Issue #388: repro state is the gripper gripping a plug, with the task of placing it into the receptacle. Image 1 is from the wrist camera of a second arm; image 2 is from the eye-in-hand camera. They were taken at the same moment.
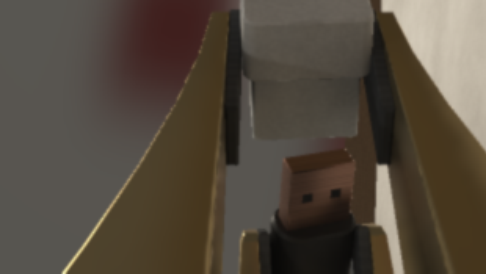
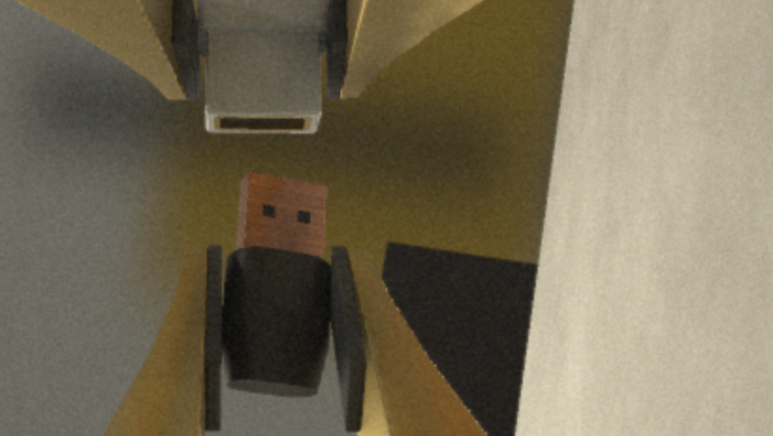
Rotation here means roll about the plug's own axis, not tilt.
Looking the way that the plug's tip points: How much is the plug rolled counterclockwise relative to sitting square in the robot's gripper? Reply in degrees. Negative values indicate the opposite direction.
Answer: -15.6
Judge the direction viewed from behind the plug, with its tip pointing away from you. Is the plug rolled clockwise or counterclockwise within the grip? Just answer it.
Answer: Clockwise
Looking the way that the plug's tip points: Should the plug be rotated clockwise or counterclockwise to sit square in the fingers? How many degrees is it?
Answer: Counterclockwise, 15.6°
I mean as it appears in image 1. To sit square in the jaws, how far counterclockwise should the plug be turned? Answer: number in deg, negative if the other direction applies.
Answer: -15.6
